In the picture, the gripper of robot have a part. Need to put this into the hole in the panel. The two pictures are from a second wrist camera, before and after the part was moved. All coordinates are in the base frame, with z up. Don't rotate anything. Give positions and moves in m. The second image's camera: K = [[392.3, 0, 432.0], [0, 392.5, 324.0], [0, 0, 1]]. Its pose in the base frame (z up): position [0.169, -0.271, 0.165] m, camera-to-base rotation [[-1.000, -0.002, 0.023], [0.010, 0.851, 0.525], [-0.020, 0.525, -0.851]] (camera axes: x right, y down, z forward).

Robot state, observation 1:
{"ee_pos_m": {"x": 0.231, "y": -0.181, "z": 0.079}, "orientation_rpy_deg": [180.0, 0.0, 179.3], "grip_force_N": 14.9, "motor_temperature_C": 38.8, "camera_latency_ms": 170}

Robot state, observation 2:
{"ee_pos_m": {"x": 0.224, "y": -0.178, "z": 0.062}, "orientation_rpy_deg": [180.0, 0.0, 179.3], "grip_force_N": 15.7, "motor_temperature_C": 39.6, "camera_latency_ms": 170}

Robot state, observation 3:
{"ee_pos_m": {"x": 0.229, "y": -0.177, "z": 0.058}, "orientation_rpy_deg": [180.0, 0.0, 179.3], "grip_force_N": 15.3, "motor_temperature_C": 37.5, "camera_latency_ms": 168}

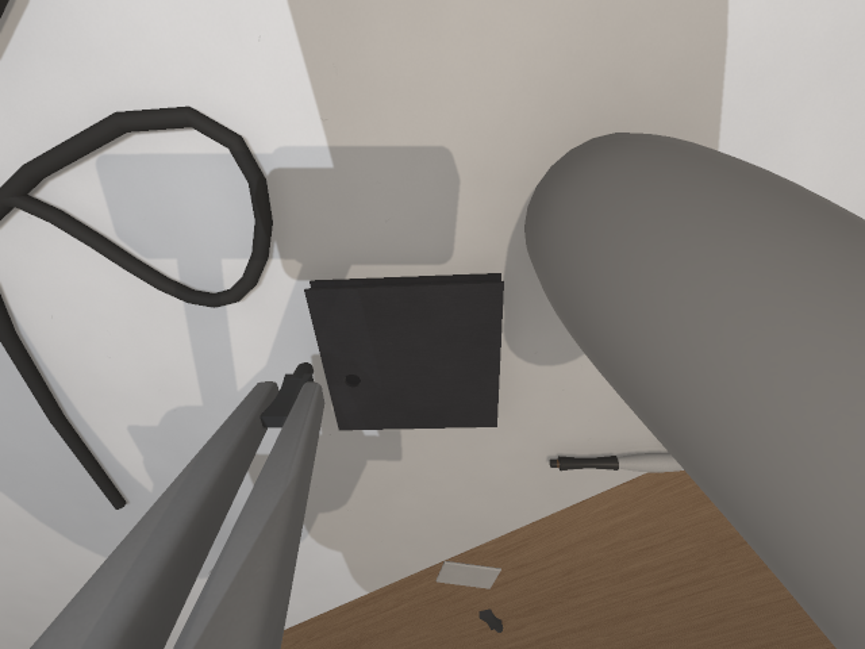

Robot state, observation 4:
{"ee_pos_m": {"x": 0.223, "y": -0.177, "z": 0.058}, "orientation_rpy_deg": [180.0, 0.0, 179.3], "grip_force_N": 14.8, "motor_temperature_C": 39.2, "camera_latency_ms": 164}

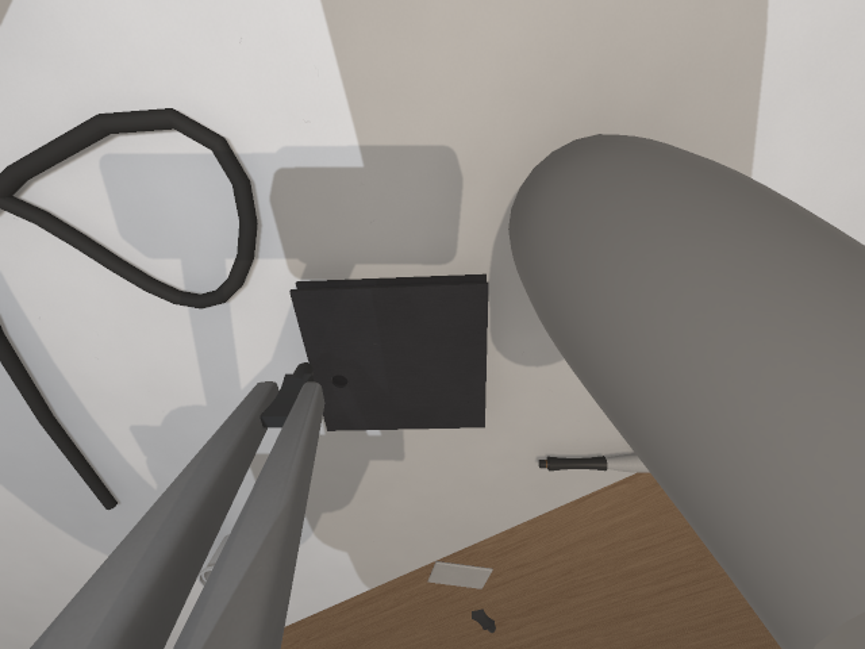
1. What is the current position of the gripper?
{"x": 0.223, "y": -0.177, "z": 0.058}
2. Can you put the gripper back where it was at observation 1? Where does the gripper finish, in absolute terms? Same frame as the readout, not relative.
{"x": 0.231, "y": -0.181, "z": 0.079}
